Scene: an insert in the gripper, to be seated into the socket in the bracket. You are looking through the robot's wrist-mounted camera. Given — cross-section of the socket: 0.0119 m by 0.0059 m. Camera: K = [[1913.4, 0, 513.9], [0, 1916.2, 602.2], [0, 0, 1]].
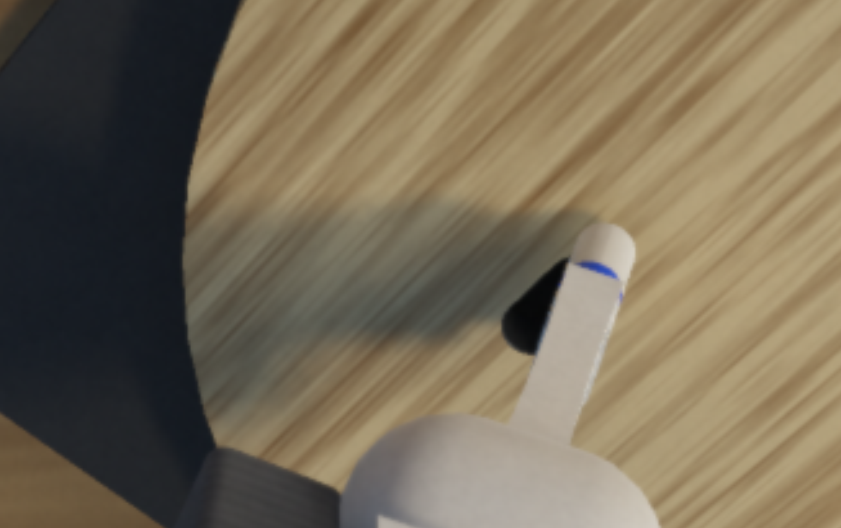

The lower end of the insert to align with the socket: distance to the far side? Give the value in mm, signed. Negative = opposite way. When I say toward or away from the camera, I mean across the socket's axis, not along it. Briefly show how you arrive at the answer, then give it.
Tip at (597, 275), socket at (554, 306)
Gap along the axis ≈ 2.4 mm
Pushed straight in, it lands at (595, 263)
Its miss has a component of 38.2 px to the near side
Scale that way ≈ 9.35 px/mm
Offset = 38.2 / 9.35 = 4.1 mm
Final answer: 4.1
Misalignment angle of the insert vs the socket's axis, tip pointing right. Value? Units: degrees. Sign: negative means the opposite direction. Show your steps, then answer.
Tip at (597, 275)
30 mm back along its center line: (538, 442)
If it were straight, that would be at (617, 442)
The difference has a component of 78.7 px left
At about 12.16 px/mm, that's 78.7 / 12.16 = 6.5 mm
Its rear end leans asin(6.5 / 30) = 13° that way, so its tip points right
Final answer: 13
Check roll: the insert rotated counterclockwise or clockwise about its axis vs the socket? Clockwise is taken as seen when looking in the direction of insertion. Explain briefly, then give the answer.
Across its tip, its midline runs from (570, 266) to (624, 284)
Matched to the socket, that would run from (577, 255) to (617, 294)
So it's rolled about 28° counterclockwise
Final answer: counterclockwise
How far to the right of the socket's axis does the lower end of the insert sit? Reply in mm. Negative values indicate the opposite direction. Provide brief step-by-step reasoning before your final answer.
Tip at (597, 275), socket at (554, 306)
Gap along the axis ≈ 2.4 mm
Pushed straight in, it lands at (595, 263)
Its miss has a component of 45.0 px right
Scale that way ≈ 10.38 px/mm
Offset = 45.0 / 10.38 = 4.3 mm
Final answer: 4.3
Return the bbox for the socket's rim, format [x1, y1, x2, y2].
[503, 257, 607, 353]
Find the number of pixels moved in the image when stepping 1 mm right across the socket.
10.3
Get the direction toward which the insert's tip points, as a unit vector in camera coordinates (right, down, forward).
[0.20, -0.59, 0.78]
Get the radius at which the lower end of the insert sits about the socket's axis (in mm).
6.0
